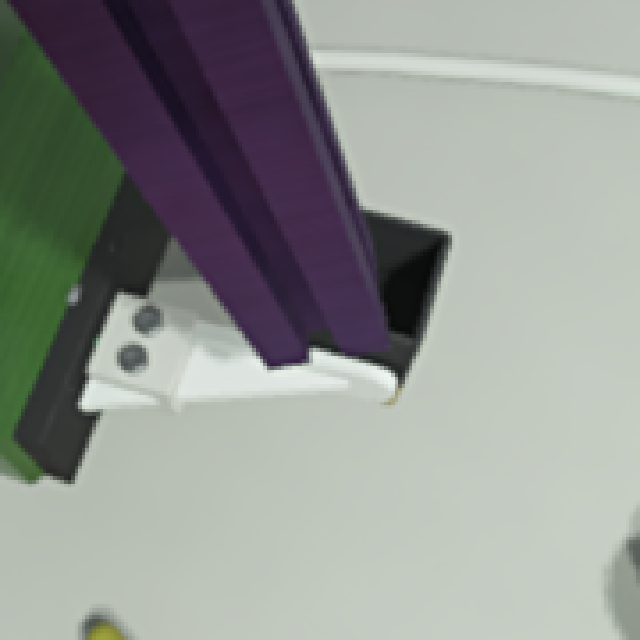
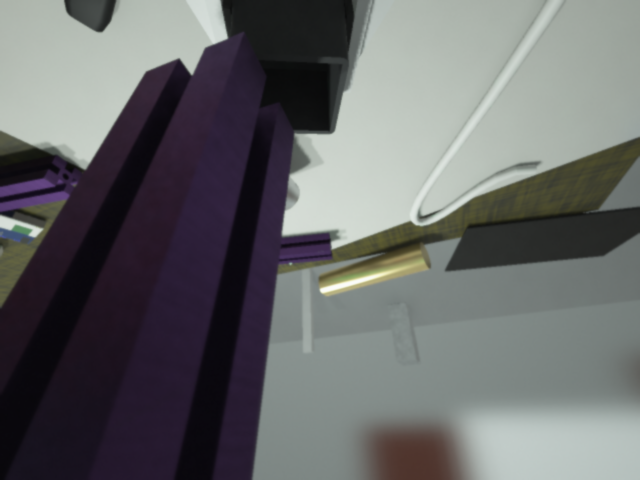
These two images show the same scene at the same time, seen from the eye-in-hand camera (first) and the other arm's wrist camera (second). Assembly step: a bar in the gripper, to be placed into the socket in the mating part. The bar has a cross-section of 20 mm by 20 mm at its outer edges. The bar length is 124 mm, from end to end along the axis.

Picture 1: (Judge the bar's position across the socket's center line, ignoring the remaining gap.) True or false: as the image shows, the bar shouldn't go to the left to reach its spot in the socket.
True

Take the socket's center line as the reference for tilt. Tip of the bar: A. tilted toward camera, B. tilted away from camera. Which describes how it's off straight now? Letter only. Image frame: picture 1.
B

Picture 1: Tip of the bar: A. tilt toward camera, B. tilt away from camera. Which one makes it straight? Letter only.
A

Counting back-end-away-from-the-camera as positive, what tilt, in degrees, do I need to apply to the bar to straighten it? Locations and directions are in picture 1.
4 degrees

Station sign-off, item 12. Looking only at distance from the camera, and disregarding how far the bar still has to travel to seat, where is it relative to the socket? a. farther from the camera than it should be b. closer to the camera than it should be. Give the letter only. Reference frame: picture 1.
b

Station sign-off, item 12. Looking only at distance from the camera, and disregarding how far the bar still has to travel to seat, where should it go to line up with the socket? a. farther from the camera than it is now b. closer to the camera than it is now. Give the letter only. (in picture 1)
a

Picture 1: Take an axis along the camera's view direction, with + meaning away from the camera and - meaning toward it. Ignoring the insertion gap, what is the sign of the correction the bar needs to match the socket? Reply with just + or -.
+

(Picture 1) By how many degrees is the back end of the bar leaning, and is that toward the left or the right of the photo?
14°, toward the left.

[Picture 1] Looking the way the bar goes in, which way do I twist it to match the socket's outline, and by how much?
Clockwise, 24°

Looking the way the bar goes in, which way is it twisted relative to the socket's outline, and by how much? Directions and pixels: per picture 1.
Counterclockwise, 24°

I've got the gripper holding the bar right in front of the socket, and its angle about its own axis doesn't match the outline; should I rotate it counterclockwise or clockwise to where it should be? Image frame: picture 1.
Rotate it 24° clockwise.
